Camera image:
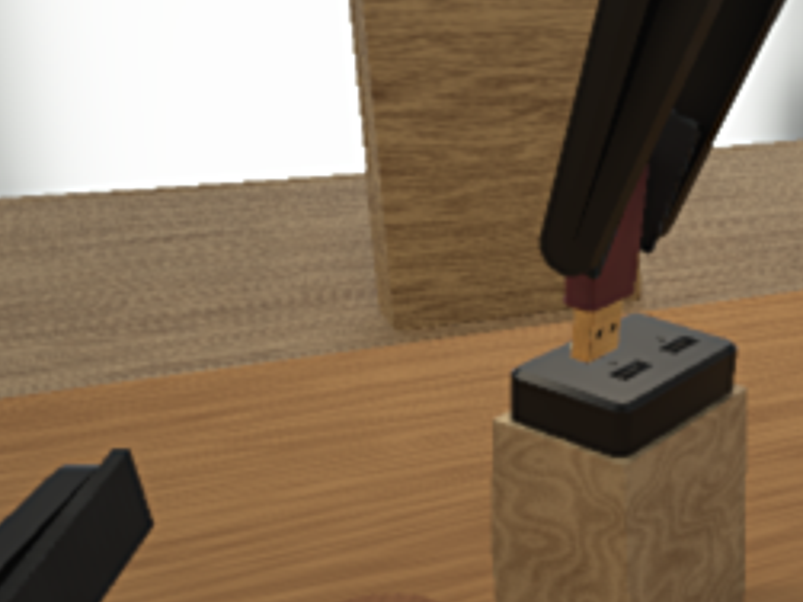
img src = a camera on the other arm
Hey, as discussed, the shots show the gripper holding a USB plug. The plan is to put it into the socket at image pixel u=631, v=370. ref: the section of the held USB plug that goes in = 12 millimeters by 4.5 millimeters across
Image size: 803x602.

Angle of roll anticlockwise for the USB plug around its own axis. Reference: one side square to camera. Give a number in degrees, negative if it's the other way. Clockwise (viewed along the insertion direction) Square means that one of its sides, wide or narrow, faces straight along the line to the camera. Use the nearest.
-30

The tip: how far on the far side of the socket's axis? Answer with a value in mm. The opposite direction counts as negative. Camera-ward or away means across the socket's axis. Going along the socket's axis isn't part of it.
-34

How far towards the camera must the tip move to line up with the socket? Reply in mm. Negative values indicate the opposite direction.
-34
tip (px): [594, 353]
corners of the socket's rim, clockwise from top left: [607, 375], [636, 359], [654, 365], [625, 381]
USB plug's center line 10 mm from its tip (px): [598, 308]
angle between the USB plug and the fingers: 17°
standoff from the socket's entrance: 18 mm
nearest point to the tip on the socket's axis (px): [636, 300]
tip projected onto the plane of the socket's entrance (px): [590, 430]
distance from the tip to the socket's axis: 35 mm
